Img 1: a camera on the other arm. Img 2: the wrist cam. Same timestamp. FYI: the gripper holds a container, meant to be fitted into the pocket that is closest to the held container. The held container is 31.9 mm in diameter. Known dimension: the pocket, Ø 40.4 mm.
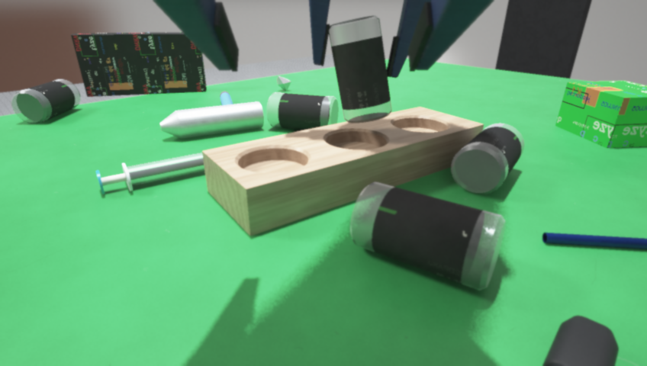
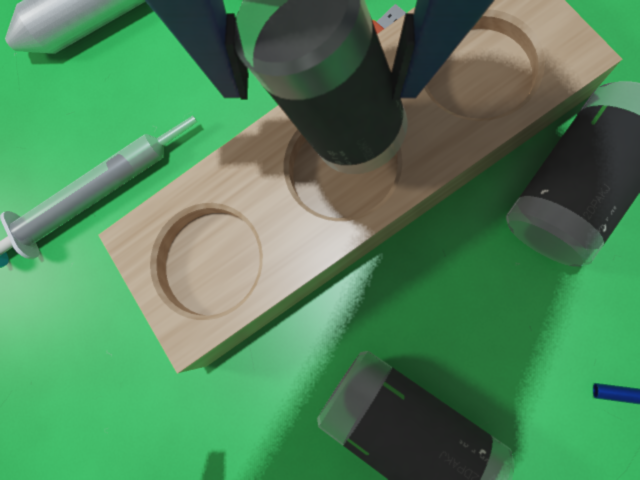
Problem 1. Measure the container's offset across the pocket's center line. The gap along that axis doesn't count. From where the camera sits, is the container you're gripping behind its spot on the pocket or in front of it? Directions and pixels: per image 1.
Behind

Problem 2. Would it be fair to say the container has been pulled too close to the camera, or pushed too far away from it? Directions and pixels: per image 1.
pushed

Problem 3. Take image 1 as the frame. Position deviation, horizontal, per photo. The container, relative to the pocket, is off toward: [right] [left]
Right

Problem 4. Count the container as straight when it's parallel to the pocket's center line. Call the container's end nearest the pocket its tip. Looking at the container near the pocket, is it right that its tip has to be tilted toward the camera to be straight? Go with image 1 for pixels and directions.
No

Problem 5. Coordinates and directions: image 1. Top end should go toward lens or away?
toward

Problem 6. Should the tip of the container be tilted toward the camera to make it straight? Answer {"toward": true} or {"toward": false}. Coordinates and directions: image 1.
{"toward": false}

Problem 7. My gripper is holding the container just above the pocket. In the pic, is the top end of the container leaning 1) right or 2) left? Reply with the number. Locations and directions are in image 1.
2

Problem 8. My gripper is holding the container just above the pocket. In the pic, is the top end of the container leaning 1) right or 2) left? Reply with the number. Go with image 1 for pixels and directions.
2

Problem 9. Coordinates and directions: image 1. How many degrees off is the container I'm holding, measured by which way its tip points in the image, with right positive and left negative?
12°
